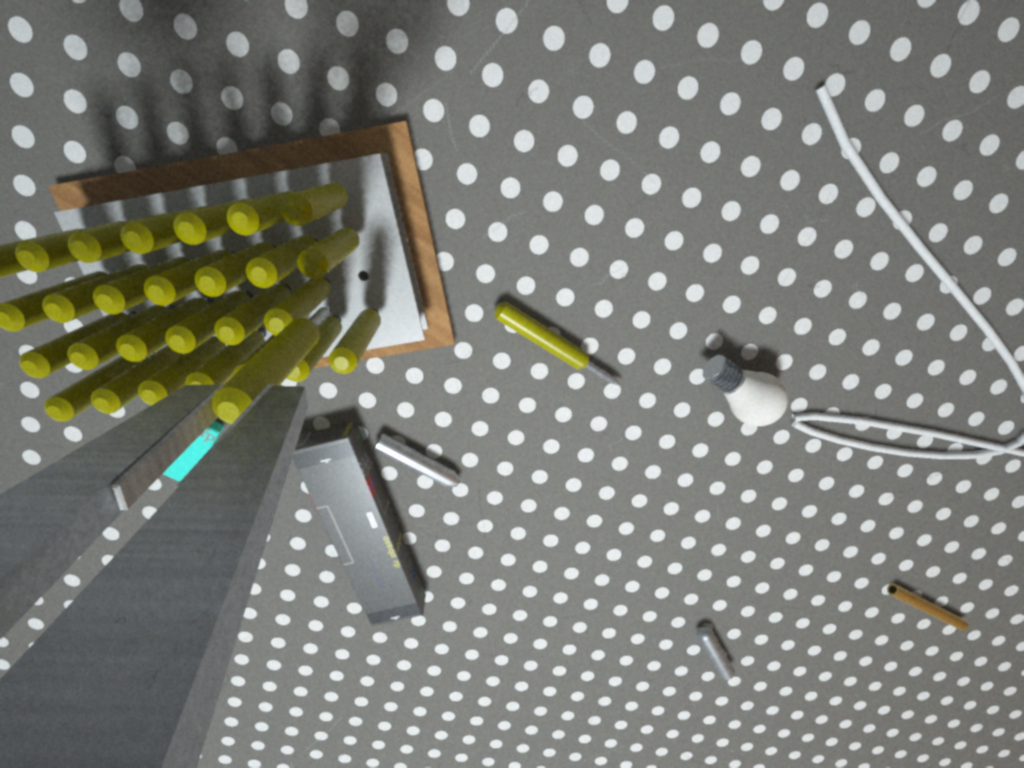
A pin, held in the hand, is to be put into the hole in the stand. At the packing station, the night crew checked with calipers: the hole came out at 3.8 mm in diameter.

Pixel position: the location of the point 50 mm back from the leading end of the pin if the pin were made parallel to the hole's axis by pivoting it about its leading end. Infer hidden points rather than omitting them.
(265, 373)
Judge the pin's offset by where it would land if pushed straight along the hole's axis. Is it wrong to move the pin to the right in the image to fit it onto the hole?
No
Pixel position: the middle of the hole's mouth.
(363, 275)
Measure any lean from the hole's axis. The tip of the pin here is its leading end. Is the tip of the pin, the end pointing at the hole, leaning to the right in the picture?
Yes
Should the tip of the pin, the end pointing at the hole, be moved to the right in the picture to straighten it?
No
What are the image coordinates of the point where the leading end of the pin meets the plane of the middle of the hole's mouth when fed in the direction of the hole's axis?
(357, 276)
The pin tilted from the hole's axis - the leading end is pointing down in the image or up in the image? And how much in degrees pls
Up, 2.2°
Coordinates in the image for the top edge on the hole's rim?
(362, 270)
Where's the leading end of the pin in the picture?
(328, 307)
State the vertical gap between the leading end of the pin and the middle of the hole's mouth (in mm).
39.6 mm
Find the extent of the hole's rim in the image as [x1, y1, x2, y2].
[358, 270, 368, 281]
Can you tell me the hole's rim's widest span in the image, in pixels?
11 px
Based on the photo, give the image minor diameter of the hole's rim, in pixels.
10 px
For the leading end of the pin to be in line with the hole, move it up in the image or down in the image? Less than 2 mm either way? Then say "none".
none
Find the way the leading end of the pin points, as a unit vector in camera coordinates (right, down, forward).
[0.00, -0.43, 0.90]
